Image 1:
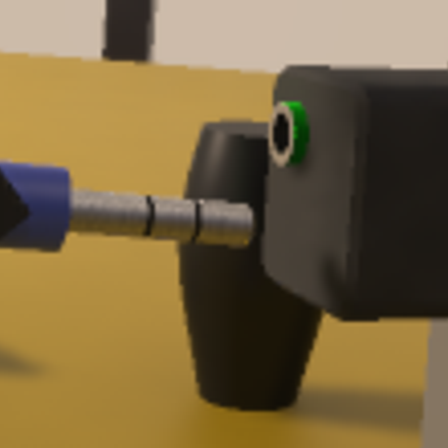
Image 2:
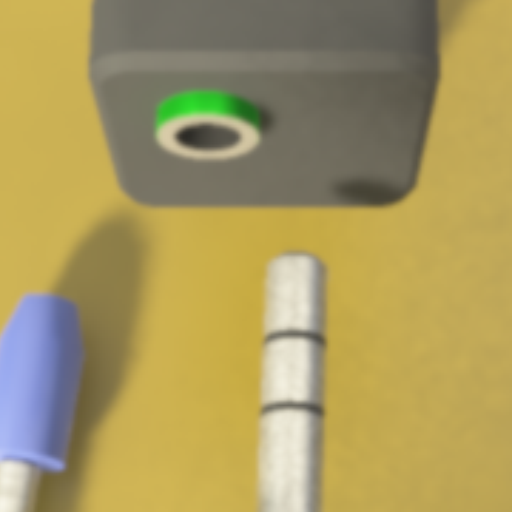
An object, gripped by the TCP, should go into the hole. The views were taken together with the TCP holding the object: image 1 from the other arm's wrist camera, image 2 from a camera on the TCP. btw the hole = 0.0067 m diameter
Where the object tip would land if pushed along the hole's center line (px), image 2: [297, 188]
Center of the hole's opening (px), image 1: [281, 133]
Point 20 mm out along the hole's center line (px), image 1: [162, 131]
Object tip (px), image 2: [297, 260]
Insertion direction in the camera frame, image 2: [0.00, -0.94, 0.35]
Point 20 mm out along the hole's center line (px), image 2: [203, 332]

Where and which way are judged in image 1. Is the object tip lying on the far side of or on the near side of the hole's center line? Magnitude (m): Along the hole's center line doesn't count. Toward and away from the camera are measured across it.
0.0066 m to the near side

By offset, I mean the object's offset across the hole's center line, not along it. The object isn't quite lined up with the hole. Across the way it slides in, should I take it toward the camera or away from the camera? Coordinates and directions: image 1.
away

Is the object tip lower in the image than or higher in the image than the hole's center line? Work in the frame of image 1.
Lower

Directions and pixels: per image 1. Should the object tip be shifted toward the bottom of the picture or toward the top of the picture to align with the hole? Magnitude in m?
0.0143 m up

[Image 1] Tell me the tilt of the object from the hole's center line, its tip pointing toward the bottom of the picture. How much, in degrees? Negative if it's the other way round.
+5
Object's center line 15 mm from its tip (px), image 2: [293, 396]
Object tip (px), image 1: [250, 225]
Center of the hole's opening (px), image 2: [207, 137]
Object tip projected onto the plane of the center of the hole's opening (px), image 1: [298, 225]
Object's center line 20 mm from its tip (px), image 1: [125, 215]

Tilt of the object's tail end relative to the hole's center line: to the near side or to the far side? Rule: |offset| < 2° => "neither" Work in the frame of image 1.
neither
